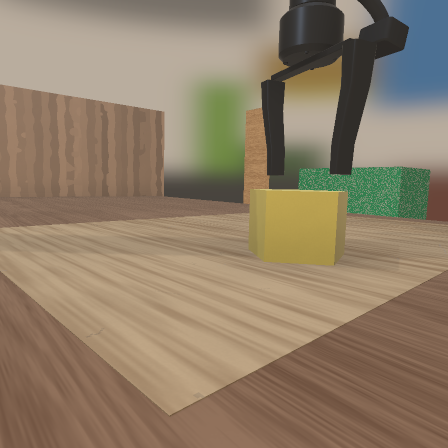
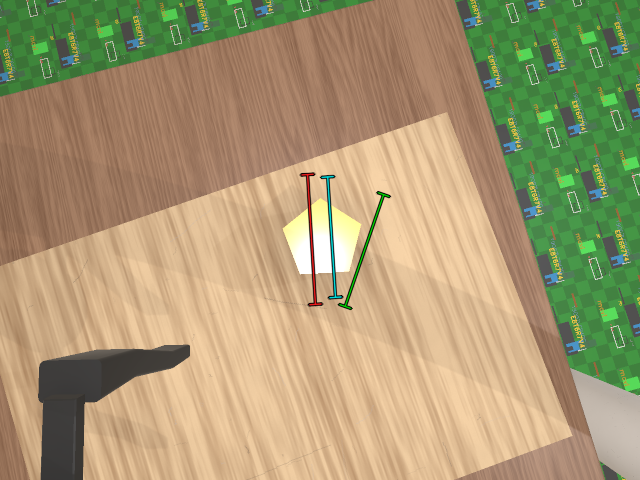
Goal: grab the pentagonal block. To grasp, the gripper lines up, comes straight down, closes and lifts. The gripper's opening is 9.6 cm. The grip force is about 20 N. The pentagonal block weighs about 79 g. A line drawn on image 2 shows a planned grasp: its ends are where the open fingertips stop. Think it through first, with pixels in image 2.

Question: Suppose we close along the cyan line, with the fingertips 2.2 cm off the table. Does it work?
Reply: Open fingertips: (327, 176) and (335, 297)
Way in: clear.
The fingers overlap it by 1.6 cm from their tips.
Width at the pads: 5.5 cm
Once gripped, the pads press on it head-on.
Weight: about 79 g
Center of mass: (322, 240), 0.7 cm horizontally from the middle of where it's gripped
The pads can hold that.
Answer: Yes.
